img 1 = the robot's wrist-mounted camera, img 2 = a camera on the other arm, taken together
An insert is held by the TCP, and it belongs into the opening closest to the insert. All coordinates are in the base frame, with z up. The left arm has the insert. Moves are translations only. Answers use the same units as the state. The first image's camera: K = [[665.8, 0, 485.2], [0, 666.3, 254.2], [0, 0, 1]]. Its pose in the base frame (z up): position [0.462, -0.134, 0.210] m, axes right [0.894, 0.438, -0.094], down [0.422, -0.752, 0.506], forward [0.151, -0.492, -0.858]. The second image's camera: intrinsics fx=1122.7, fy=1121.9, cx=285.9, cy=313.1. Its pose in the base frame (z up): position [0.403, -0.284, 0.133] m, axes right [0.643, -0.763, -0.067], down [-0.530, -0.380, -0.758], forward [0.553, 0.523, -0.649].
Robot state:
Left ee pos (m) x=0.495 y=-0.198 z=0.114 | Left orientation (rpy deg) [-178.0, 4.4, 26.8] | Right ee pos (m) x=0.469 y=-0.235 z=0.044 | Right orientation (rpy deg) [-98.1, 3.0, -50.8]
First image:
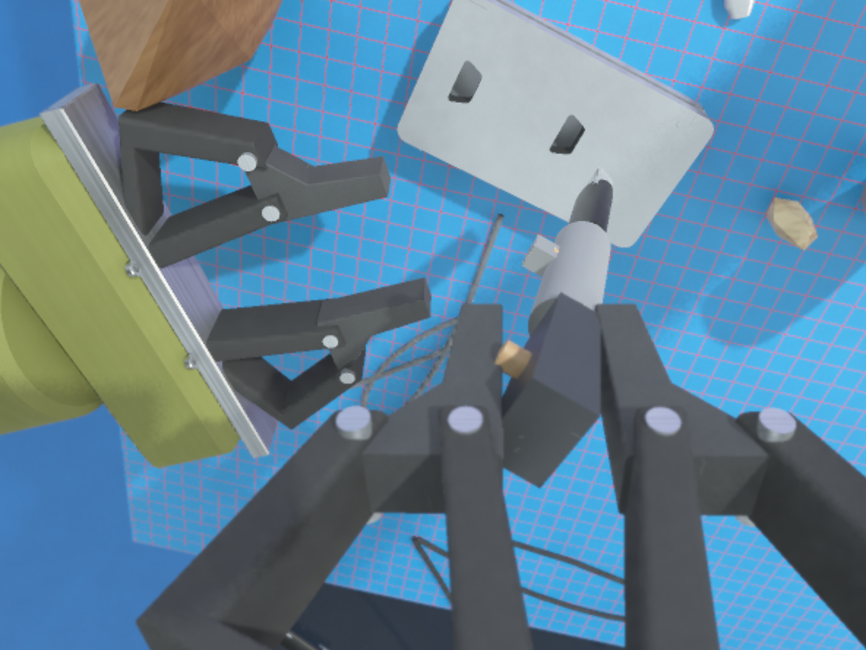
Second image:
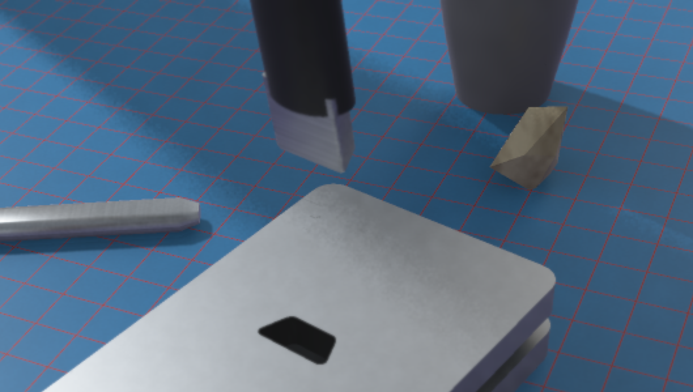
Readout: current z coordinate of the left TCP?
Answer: 0.114
